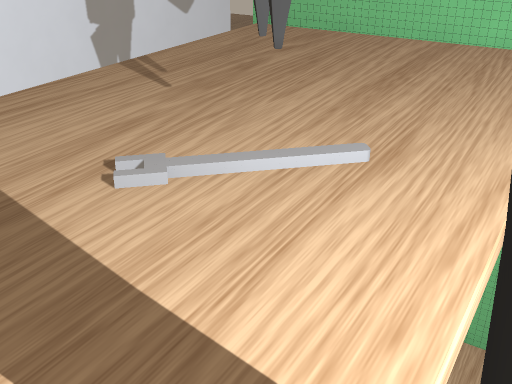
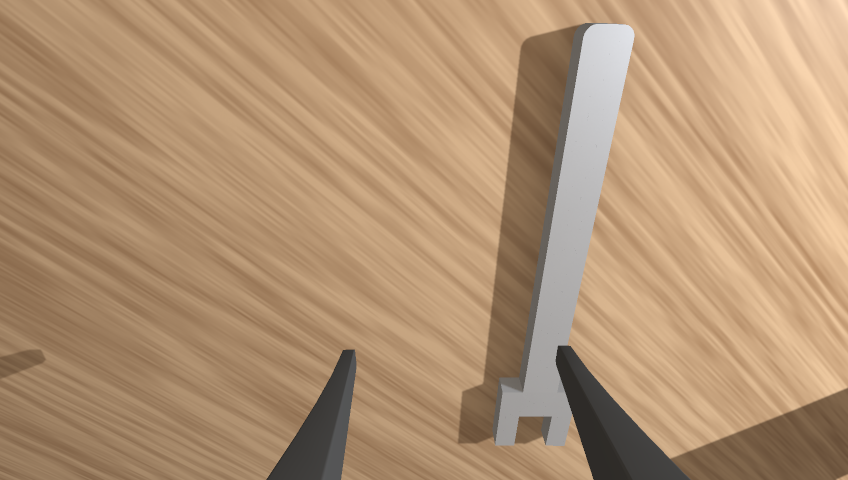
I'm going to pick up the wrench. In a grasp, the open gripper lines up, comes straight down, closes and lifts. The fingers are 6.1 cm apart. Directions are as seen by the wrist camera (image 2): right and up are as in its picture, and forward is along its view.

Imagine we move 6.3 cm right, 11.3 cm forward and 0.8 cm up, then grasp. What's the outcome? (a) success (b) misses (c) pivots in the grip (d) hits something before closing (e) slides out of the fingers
a

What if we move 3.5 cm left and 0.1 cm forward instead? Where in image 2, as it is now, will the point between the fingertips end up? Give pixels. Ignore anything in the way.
[340, 354]

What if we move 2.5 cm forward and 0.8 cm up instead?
[451, 316]

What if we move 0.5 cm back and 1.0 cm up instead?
[457, 324]

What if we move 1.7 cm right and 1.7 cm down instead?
[511, 410]
